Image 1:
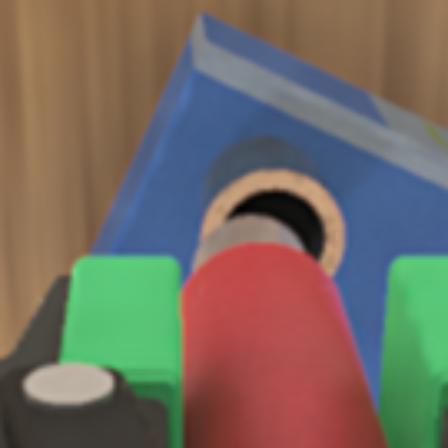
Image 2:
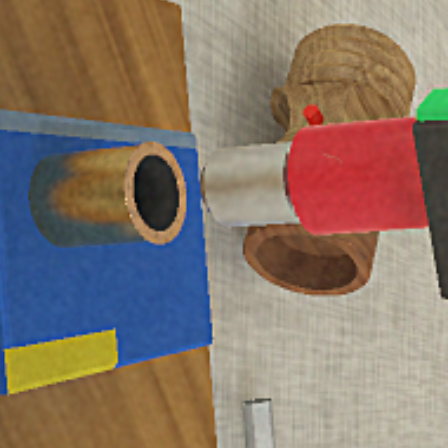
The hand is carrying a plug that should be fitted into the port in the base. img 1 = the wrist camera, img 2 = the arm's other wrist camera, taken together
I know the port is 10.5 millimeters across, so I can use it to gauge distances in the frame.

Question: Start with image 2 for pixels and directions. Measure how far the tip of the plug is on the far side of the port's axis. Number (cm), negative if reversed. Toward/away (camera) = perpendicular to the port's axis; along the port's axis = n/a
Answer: -0.32

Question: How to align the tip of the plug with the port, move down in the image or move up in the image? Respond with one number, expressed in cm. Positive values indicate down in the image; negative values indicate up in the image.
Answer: -0.01
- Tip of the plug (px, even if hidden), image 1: [248, 266]
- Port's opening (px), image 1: [272, 240]
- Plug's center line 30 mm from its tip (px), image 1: [273, 403]
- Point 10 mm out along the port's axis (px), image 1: [280, 274]
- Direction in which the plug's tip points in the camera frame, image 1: [-0.01, -0.46, 0.89]
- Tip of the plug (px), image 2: [215, 188]
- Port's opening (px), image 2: [156, 192]
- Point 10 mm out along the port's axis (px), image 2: [222, 187]
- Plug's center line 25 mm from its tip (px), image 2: [394, 174]
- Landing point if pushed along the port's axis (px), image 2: [142, 194]
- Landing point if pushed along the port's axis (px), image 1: [241, 229]

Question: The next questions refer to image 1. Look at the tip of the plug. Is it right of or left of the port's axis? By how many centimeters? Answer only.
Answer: Left, 0.27 cm

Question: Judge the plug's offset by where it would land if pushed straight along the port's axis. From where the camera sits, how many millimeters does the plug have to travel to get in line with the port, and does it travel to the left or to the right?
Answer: 2.7 mm, to the right
